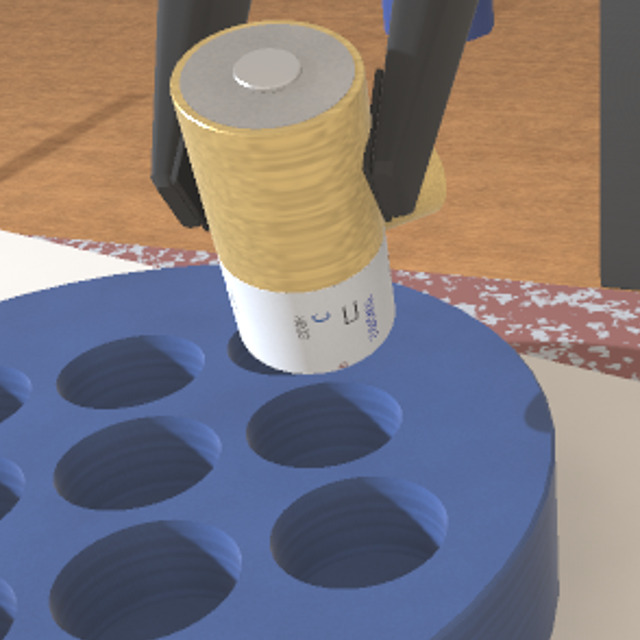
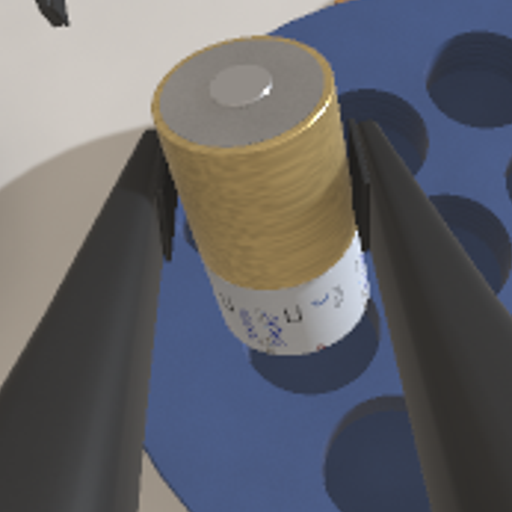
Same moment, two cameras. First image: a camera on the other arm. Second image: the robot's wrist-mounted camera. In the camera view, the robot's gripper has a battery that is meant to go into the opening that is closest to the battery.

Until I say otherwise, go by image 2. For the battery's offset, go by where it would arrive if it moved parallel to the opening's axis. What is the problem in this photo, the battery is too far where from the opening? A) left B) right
A
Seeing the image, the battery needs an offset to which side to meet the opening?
The right
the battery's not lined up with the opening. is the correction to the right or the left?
to the right
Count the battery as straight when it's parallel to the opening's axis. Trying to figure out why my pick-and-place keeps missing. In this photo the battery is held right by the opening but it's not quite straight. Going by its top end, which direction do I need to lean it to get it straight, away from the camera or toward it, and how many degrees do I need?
Toward the camera, 18°
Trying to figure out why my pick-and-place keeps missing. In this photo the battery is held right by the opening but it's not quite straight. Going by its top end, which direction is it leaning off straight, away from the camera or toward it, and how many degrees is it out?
Away from the camera, 18°
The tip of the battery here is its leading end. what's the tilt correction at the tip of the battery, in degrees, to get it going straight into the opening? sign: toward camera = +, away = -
-18°
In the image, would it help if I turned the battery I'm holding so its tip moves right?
No
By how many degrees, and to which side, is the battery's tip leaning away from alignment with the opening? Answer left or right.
2 degrees, right
